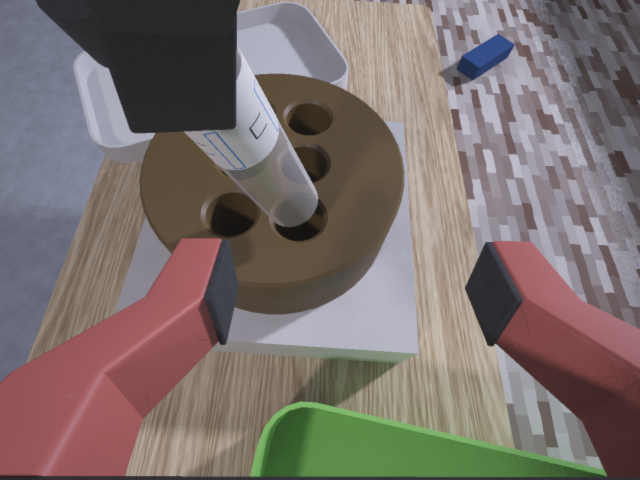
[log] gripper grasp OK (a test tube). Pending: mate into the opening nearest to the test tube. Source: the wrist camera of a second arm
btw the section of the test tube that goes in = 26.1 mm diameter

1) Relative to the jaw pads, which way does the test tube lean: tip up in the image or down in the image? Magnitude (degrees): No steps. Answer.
up, 4 deg
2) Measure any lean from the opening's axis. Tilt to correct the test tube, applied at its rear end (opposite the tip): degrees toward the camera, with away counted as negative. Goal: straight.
-7°
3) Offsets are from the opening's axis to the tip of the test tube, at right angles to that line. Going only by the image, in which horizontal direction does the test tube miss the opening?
Leftward
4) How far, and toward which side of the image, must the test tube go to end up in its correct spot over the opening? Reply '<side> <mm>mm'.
right 2.7mm
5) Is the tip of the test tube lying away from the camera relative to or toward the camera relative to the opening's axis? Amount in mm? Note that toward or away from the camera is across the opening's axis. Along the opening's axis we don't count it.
away, 0.2 mm
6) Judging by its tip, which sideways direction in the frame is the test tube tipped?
Right
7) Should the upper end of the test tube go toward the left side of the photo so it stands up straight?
No
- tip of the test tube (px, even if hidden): (292, 202)
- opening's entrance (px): (298, 216)
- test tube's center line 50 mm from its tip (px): (250, 146)
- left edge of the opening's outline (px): (272, 217)
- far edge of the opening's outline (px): (297, 194)
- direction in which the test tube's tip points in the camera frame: [0.22, 0.30, 0.93]
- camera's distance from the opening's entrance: 18.3 cm
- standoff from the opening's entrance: 13.7 mm
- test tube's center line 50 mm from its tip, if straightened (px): (287, 128)
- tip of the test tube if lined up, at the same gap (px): (298, 202)
